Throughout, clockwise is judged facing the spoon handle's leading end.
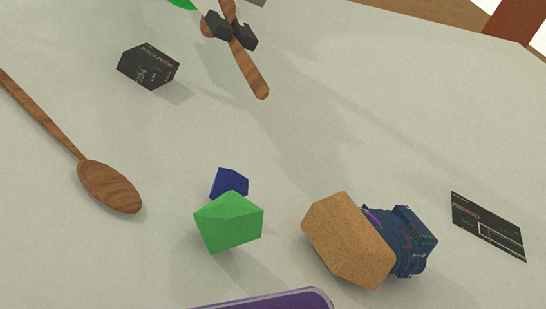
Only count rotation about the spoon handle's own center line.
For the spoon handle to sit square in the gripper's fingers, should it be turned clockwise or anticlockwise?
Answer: anticlockwise
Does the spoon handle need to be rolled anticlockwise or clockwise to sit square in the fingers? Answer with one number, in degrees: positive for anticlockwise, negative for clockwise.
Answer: 20
